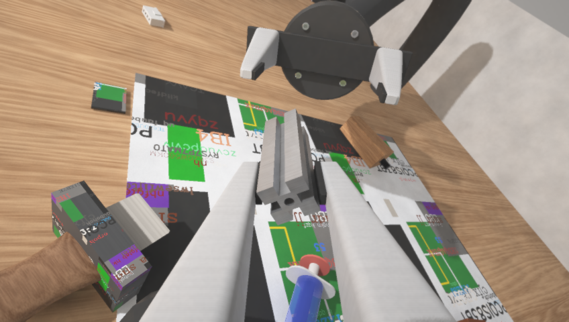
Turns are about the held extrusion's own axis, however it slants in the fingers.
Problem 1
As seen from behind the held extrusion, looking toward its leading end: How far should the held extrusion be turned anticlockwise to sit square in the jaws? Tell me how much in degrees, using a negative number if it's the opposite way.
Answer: -25

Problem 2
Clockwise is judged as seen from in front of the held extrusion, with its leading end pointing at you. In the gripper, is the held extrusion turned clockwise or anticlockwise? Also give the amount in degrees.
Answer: Clockwise, 25 deg

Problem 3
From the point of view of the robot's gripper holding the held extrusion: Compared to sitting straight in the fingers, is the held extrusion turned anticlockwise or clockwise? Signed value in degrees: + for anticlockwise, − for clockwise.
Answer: 25

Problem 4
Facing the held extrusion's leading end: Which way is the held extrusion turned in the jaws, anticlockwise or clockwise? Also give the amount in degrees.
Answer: Clockwise, 25 deg
